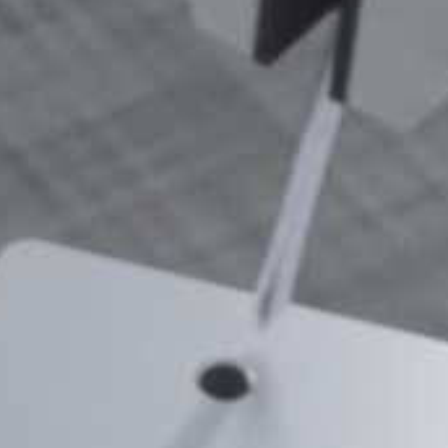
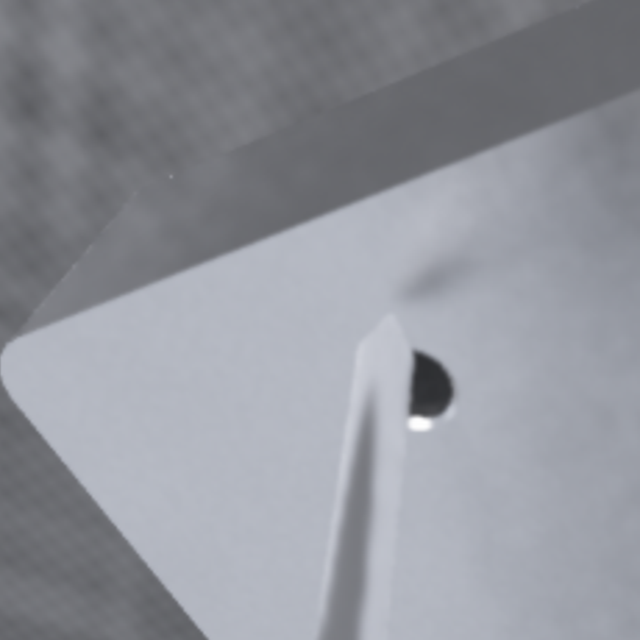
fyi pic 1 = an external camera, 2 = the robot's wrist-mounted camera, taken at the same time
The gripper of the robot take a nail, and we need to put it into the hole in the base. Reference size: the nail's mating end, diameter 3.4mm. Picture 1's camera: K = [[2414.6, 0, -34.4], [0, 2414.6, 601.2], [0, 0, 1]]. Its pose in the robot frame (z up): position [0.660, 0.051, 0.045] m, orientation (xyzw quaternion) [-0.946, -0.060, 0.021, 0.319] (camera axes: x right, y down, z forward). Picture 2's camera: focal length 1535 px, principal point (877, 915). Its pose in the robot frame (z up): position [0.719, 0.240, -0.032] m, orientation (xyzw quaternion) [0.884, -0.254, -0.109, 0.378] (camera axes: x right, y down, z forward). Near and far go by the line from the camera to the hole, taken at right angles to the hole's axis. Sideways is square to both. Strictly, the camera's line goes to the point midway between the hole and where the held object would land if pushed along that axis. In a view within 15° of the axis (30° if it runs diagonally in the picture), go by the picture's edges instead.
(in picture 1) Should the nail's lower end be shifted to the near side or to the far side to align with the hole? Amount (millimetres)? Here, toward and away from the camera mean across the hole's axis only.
Near side, 5.0 mm

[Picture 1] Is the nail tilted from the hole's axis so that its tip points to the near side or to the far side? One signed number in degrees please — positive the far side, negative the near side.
7
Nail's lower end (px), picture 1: (260, 334)
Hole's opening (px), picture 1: (224, 378)
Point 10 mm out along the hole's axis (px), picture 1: (233, 307)
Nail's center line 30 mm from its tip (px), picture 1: (319, 134)
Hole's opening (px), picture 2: (415, 389)
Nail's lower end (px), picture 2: (391, 317)
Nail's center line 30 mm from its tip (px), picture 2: (354, 607)
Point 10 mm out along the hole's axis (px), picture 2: (382, 465)
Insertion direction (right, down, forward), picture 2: [0.00, -0.72, 0.69]
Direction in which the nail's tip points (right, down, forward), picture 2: [-0.14, -0.76, 0.64]
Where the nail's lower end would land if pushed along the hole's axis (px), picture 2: (396, 306)
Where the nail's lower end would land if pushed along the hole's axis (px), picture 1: (259, 345)

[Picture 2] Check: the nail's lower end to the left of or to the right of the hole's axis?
Left

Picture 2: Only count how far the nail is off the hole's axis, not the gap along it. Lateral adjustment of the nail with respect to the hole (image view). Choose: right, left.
Right
